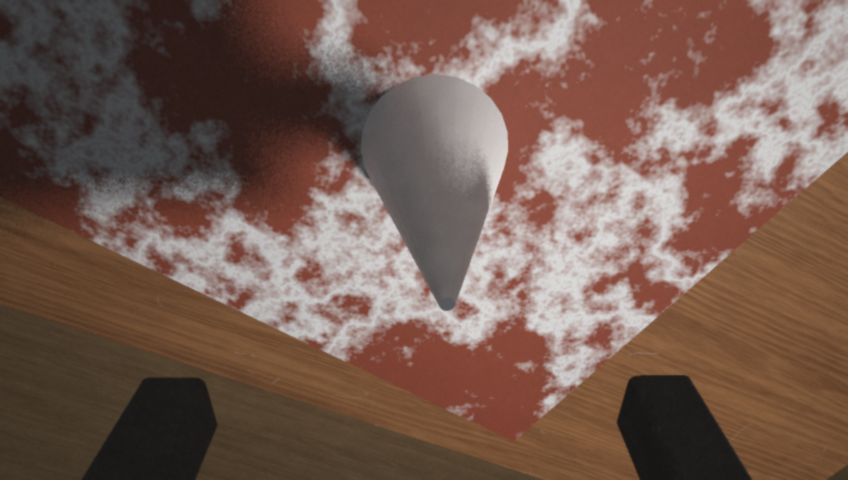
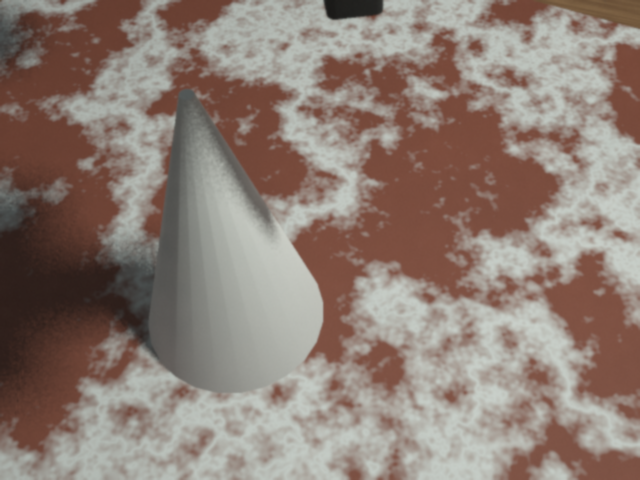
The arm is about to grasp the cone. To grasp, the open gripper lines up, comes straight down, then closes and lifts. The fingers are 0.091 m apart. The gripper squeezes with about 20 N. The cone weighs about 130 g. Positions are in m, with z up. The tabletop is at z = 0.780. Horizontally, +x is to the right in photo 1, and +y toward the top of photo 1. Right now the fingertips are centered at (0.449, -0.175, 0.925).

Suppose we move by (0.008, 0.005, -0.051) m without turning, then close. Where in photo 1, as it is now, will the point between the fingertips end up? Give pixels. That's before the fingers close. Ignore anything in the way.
(444, 259)

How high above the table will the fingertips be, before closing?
0.095 m

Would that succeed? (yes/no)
yes

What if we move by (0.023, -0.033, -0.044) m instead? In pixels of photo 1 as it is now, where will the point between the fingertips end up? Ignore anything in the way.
(489, 369)

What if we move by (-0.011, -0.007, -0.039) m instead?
(380, 315)

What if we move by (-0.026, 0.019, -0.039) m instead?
(320, 238)

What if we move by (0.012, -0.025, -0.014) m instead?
(461, 425)

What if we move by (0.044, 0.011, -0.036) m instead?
(579, 270)

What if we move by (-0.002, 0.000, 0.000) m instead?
(410, 402)

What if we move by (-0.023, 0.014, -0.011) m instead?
(317, 319)
